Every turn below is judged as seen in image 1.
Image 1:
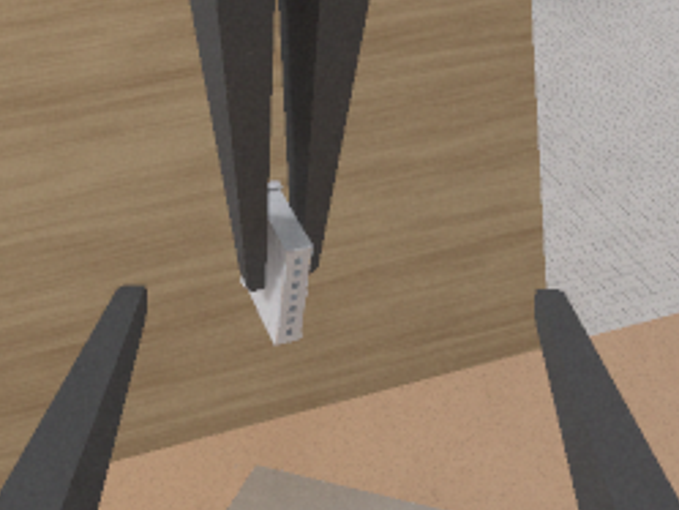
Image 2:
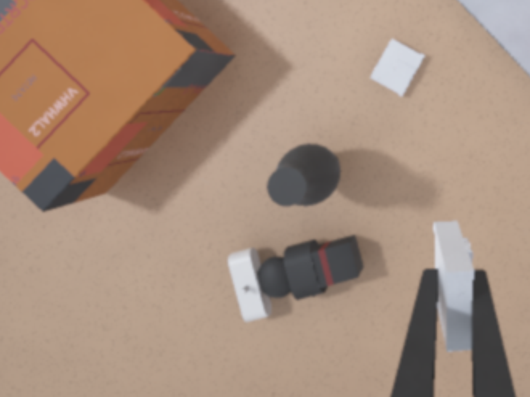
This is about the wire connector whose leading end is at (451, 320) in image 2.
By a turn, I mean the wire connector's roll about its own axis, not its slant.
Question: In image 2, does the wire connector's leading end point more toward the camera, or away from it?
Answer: away
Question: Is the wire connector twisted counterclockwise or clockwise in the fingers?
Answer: clockwise
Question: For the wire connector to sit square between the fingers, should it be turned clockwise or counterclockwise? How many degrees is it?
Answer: counterclockwise, 8 degrees
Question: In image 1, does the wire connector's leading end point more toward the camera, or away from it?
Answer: toward
